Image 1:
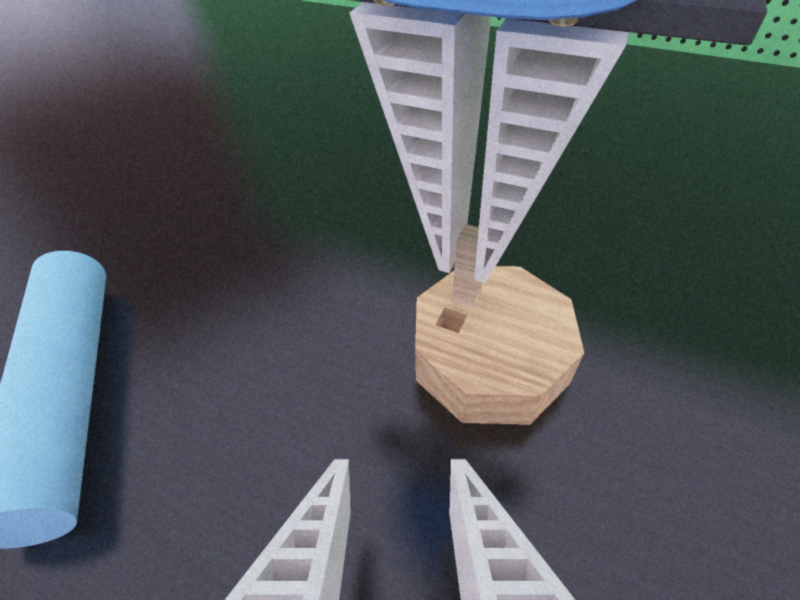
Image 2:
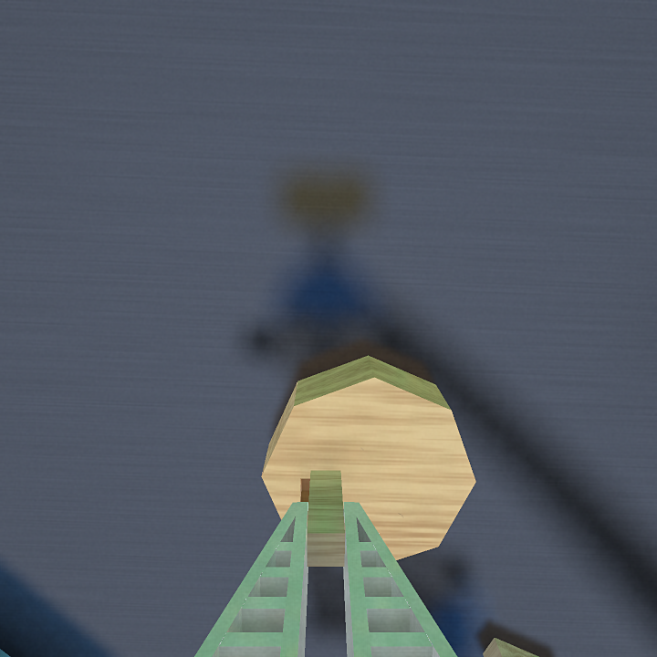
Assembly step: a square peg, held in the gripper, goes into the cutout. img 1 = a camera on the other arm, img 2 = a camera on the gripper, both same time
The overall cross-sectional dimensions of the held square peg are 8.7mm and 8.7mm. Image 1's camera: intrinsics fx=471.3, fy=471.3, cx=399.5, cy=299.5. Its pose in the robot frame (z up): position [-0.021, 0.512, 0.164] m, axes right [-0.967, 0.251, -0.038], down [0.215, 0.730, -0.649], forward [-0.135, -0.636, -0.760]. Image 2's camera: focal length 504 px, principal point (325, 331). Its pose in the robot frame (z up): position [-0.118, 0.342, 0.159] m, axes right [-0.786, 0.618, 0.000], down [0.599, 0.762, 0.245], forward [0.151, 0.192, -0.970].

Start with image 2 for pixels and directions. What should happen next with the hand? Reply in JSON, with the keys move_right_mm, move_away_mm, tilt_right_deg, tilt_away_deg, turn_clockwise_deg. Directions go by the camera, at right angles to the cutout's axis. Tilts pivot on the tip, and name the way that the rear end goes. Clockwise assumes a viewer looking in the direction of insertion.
{"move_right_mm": -2.9, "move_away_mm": 7.2, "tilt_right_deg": 0, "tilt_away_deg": 2, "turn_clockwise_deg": 2}
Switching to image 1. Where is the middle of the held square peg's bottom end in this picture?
(466, 296)
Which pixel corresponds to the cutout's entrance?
(451, 320)
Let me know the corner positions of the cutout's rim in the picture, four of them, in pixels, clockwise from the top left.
(444, 307), (467, 314), (458, 333), (435, 325)
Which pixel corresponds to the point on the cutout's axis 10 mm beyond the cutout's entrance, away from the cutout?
(452, 303)
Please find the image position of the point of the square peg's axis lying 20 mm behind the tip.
(471, 257)
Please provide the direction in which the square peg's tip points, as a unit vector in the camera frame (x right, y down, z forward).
[0.02, 0.68, 0.74]
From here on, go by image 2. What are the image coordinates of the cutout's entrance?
(315, 492)
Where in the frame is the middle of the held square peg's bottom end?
(325, 484)
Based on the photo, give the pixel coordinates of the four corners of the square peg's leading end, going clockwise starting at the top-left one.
(310, 470), (340, 470), (340, 498), (310, 498)
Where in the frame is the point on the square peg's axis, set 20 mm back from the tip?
(325, 524)
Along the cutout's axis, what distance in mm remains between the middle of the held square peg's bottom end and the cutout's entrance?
7 mm
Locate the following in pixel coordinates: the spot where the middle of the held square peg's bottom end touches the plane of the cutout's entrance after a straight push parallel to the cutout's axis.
(325, 471)
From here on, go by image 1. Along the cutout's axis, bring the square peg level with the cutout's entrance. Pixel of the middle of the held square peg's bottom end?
(465, 308)
